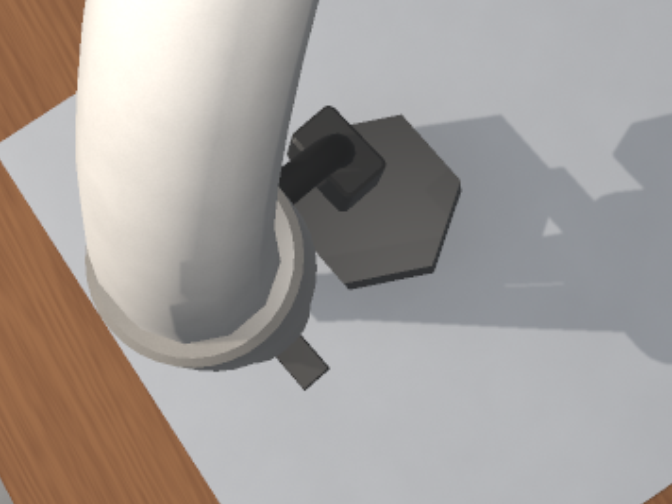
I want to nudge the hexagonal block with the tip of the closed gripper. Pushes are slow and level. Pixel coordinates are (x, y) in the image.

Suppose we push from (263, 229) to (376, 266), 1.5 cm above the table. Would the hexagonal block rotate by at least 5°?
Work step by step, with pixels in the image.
In the image, it goes mostly right.
The center of mass is at (375, 203).
The push's line passes below the center of mass.
Pushing right, below the center of mass, turns it counterclockwise.
Answer: Yes
